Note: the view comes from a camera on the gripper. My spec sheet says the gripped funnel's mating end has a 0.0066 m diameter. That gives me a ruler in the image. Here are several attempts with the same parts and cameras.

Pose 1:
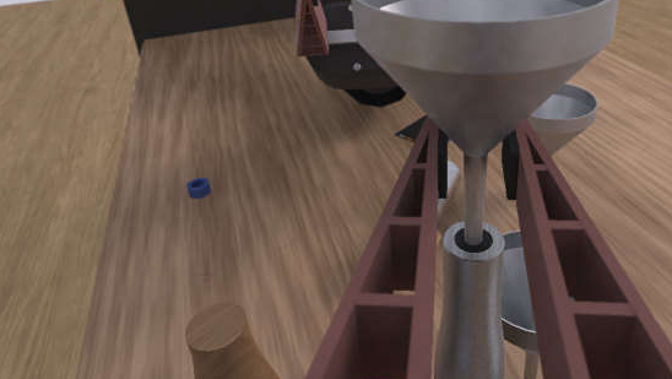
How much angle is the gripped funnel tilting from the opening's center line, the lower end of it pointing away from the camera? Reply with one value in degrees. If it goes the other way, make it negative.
0

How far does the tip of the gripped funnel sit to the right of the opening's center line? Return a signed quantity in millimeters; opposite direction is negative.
0

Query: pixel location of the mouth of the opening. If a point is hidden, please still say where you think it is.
[473, 239]

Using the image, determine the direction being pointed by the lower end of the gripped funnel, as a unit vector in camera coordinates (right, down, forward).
[0.05, 0.88, 0.47]

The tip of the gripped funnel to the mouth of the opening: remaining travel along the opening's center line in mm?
0 mm

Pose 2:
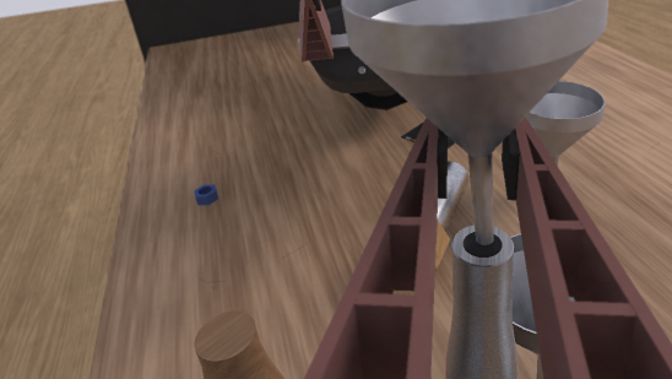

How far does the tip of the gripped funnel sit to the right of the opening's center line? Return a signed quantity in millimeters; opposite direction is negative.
1

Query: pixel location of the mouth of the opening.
[482, 243]

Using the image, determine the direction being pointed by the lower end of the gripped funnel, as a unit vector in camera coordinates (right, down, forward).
[0.12, 0.88, 0.46]

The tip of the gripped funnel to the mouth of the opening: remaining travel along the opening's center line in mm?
0 mm

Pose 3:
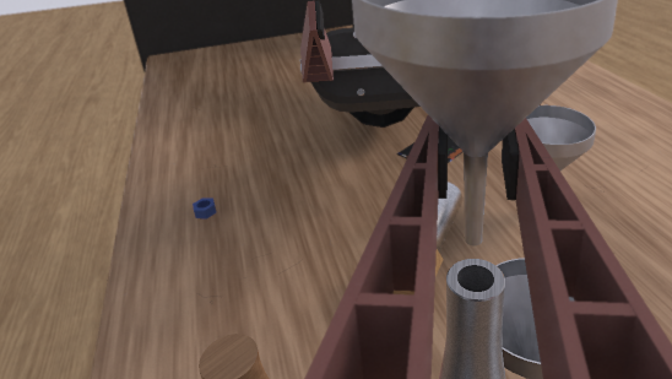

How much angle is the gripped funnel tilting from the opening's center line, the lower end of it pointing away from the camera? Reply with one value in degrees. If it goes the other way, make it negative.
0

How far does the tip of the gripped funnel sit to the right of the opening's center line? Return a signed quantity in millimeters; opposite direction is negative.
-1

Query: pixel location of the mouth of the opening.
[475, 278]

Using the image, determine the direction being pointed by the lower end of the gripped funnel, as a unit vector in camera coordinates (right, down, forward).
[0.05, 0.89, 0.46]

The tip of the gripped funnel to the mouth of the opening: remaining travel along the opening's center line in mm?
16 mm

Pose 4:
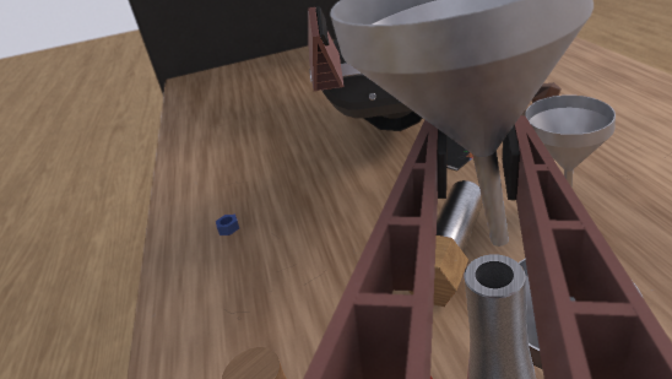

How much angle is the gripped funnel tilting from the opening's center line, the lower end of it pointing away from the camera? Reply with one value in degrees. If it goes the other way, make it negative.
-1

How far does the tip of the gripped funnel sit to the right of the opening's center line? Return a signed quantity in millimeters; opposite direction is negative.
2

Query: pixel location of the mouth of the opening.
[494, 274]

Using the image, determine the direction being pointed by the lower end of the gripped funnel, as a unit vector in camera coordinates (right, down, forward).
[0.22, 0.88, 0.41]

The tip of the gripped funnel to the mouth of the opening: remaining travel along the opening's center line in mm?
12 mm

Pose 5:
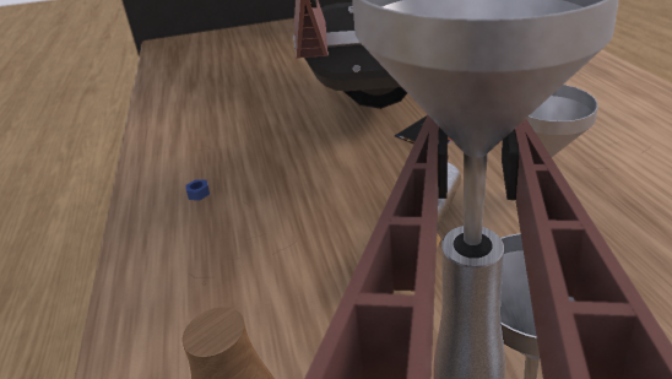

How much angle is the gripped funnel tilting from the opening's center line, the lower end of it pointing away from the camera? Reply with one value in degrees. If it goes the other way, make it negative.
0

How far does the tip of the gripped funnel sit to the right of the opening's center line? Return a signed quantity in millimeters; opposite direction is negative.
0

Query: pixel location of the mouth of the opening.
[472, 244]

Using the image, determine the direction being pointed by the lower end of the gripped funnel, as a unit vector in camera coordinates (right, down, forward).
[0.04, 0.88, 0.47]

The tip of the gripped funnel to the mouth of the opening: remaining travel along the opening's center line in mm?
1 mm

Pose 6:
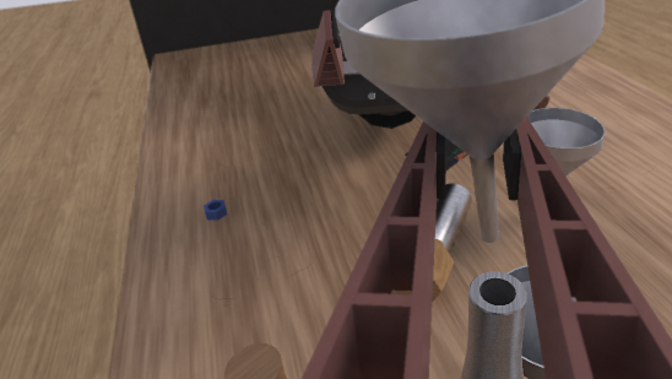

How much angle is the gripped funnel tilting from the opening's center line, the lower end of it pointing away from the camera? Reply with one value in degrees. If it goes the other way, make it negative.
3

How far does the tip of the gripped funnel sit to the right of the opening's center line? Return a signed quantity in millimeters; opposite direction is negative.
-3

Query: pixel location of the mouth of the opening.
[497, 291]

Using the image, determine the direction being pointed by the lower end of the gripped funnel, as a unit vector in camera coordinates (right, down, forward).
[0.17, 0.85, 0.50]

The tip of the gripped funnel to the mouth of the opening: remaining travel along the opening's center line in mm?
23 mm

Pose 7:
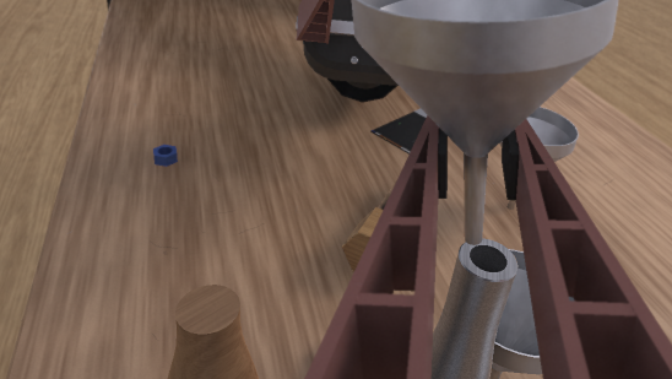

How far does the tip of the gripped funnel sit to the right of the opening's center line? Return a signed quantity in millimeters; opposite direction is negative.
-6

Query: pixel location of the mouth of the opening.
[488, 258]

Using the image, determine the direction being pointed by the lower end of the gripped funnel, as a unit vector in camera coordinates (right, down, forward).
[0.05, 0.88, 0.47]

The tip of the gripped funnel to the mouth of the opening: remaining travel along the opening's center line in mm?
6 mm

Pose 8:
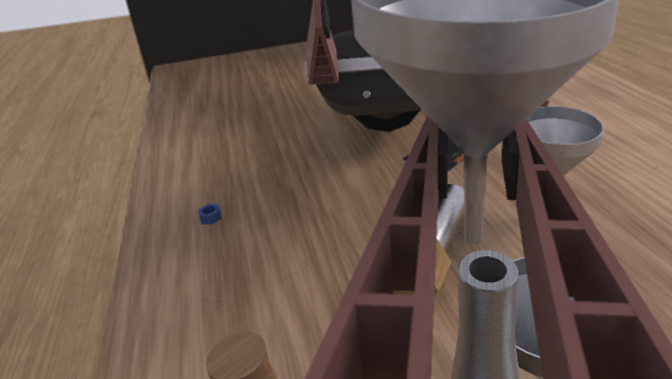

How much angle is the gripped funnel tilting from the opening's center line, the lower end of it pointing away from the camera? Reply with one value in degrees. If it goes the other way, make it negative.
2

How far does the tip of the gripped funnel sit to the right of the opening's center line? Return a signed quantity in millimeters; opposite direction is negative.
-4

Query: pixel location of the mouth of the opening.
[487, 269]

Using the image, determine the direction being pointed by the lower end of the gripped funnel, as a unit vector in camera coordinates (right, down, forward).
[0.05, 0.88, 0.47]

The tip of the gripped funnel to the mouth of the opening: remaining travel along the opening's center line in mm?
12 mm
